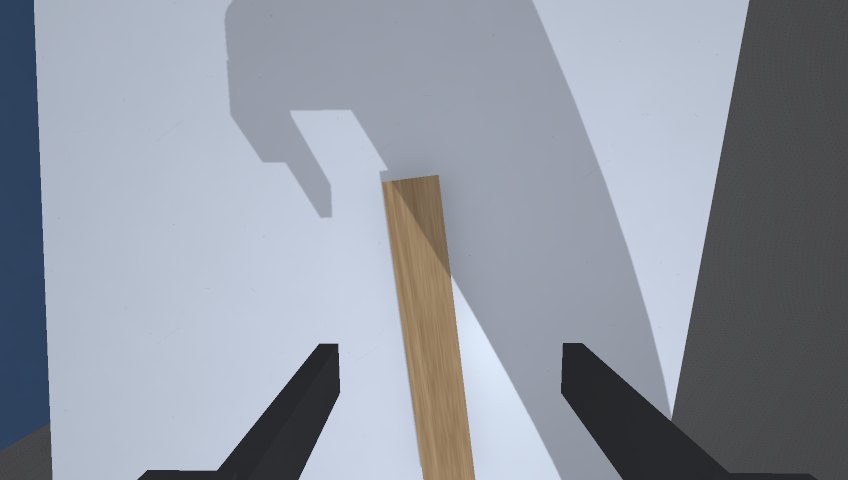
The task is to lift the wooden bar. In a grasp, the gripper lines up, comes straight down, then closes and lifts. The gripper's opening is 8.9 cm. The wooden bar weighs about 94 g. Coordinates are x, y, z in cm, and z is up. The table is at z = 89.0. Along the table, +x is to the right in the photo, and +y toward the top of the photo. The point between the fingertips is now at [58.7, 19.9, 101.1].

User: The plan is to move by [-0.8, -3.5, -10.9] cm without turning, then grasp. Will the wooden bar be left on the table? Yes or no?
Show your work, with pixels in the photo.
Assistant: Open fingertips: [371, 337] and [487, 337]
Their height above the table: 1.2 cm
Way in: clear.
The fingers overlap it by 0.4 cm from their tips.
Width at the pads: 4.2 cm
Once gripped, the pads press on it about 5° from head-on.
Weight: about 94 g
Center of mass: [431, 335], 0.0 cm horizontally from the middle of where it's gripped
The pads can hold that.
Answer: No
